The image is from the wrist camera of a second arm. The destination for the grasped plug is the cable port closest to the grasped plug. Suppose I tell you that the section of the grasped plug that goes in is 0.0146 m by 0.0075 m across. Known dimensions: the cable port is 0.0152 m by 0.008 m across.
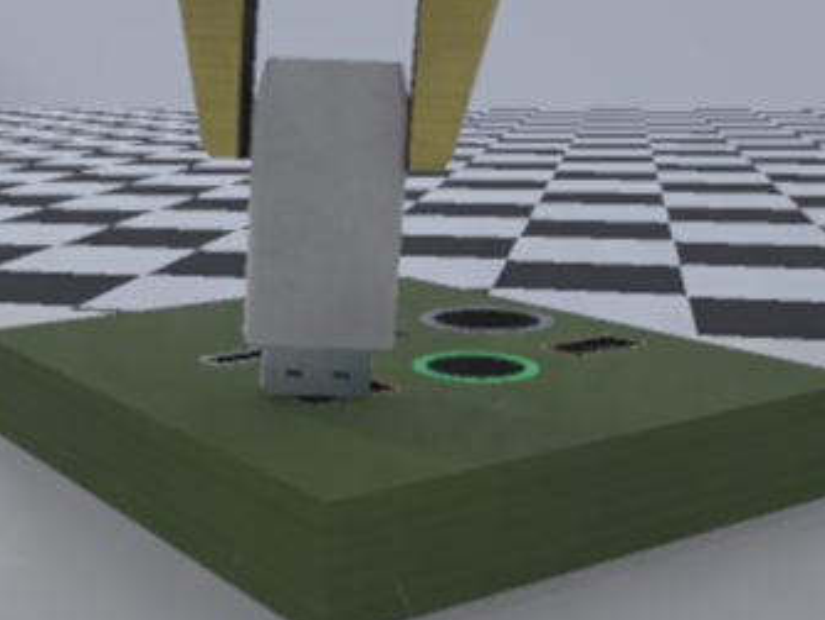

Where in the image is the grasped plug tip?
(313, 390)
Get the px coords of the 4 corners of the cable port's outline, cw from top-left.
(279, 392), (366, 377), (400, 388), (312, 404)
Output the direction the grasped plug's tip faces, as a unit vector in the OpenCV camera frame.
[-0.03, 0.96, 0.29]
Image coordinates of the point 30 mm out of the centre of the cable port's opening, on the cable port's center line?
(344, 172)
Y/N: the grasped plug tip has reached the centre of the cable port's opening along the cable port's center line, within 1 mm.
yes
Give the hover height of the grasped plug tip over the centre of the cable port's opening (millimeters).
0.6 mm
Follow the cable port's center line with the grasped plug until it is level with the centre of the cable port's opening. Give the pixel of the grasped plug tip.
(313, 394)
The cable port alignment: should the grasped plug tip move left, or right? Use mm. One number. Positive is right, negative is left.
+3.7
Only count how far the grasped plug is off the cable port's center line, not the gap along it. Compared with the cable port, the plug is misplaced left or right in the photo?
Left
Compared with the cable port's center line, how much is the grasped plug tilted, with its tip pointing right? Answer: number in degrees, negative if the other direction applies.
-2.6
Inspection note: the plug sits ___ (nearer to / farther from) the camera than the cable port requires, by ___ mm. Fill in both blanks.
Nearer to, 2.5 mm
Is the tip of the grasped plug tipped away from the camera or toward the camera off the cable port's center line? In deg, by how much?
toward, 1.8°
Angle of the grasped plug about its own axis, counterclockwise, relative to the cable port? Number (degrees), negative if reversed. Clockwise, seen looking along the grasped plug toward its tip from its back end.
-29.4
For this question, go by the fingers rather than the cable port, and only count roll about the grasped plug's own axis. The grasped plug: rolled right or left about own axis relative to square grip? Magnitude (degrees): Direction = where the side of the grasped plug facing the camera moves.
right, 18.3°
